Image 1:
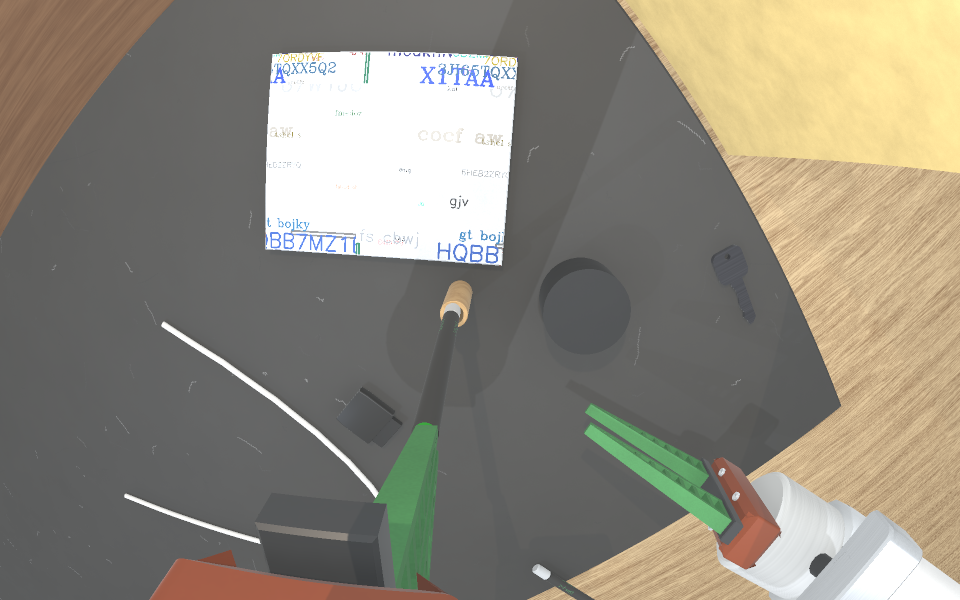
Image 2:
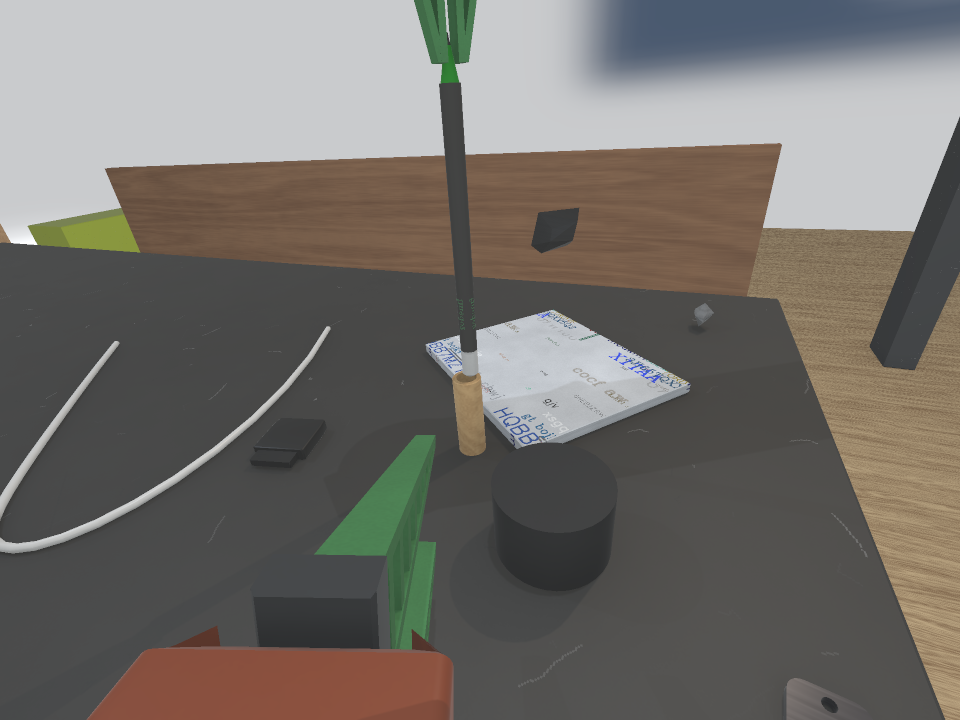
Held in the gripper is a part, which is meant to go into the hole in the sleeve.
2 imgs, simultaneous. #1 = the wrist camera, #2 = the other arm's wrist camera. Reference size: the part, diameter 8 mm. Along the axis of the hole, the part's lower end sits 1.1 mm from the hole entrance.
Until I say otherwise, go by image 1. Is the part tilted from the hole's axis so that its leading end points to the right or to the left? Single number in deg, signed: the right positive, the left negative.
-1

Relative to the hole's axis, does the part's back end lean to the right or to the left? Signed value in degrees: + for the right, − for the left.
1

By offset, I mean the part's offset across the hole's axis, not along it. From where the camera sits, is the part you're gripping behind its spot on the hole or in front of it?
In front

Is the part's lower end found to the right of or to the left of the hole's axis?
left

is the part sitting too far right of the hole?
no

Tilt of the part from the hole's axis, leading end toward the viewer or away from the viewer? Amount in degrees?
0°
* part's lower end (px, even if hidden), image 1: (452, 310)
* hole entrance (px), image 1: (453, 314)
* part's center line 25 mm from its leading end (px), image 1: (449, 325)
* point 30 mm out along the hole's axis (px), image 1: (448, 334)
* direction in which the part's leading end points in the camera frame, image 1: [0.00, -0.25, 0.97]
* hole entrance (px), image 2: (466, 377)
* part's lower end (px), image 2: (470, 373)
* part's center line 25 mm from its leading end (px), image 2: (467, 327)
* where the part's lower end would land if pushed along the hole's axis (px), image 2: (470, 375)
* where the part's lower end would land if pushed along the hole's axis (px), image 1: (453, 309)
